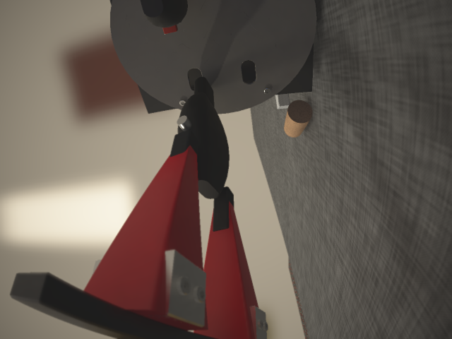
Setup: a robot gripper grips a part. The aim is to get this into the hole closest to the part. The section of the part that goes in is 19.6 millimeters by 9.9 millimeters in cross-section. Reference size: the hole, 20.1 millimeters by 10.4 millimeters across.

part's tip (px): [204, 83]
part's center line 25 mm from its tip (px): [204, 105]
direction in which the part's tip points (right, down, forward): [-0.07, -0.82, 0.57]
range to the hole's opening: 19.9 cm
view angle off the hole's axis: 26°
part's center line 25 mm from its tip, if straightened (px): [202, 100]
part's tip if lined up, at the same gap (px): [195, 81]
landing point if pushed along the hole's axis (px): [204, 82]

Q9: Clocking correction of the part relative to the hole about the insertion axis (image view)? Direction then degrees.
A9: CW 16 deg

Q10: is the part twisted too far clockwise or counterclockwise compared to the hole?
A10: counterclockwise

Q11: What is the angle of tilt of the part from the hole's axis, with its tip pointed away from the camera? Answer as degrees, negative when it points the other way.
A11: -10

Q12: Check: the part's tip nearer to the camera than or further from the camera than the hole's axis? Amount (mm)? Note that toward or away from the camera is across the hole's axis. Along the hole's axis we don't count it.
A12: 1.4 mm further

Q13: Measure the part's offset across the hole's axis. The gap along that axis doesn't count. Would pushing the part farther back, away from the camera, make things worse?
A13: Yes
